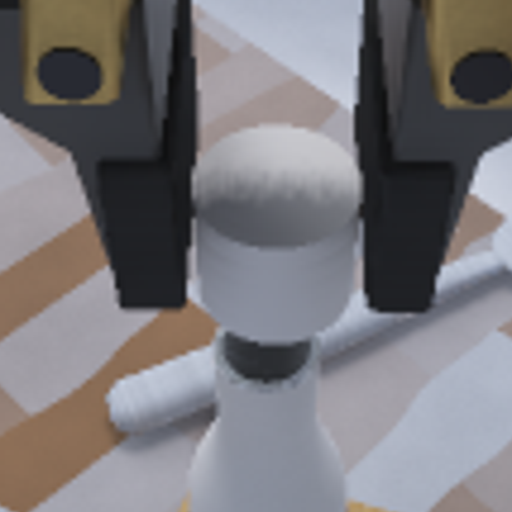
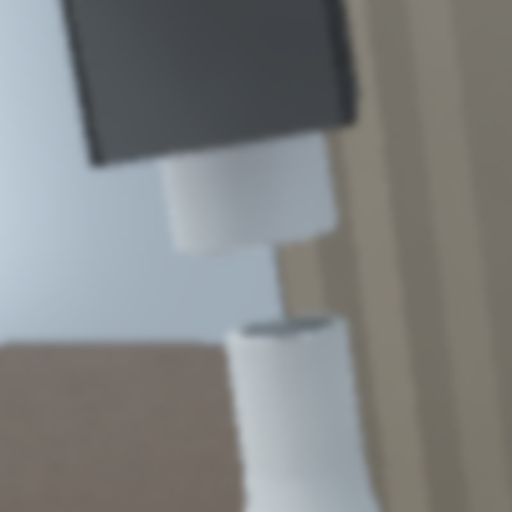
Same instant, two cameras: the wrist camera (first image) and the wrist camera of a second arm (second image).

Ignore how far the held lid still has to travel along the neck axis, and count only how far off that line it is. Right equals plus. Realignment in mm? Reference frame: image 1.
-1.0 mm
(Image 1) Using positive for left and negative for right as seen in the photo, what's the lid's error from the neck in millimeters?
-1.0 mm
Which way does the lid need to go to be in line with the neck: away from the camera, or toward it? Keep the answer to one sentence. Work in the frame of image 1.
It needs to go toward the camera.
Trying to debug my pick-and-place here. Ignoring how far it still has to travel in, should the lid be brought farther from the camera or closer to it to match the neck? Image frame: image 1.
Closer
